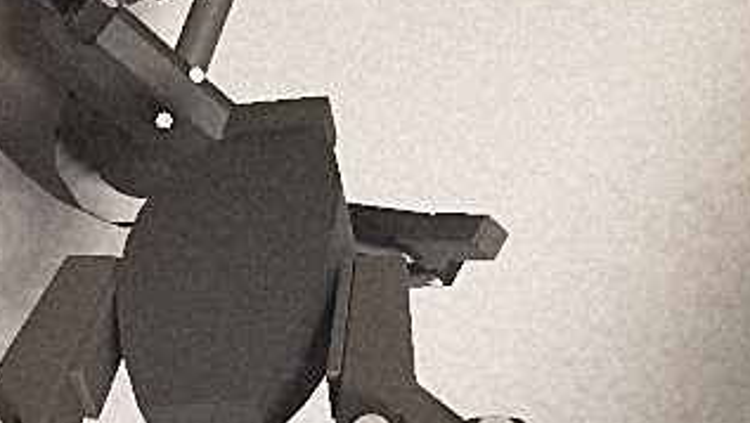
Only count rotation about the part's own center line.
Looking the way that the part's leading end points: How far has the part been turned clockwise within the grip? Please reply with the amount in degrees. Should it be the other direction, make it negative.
-6
